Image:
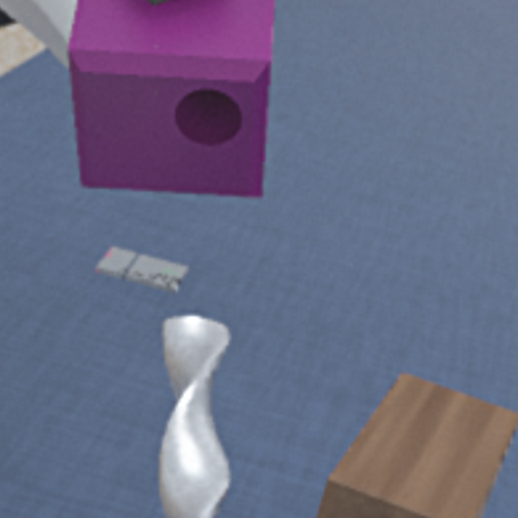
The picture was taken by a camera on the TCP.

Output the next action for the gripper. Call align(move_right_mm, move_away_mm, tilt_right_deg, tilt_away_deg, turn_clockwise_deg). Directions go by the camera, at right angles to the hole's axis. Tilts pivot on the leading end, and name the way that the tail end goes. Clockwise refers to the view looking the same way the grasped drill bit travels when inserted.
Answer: align(-1.5, 4.5, -4, -1, 0)
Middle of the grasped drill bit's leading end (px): (196, 327)
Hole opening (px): (208, 117)
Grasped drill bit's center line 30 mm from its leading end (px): (194, 509)
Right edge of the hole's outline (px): (242, 122)
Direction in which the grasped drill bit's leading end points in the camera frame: [0.00, -0.87, 0.50]
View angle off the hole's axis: 39 degrees
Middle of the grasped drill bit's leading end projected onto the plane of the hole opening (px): (220, 95)
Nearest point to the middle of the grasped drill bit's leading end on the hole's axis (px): (183, 348)
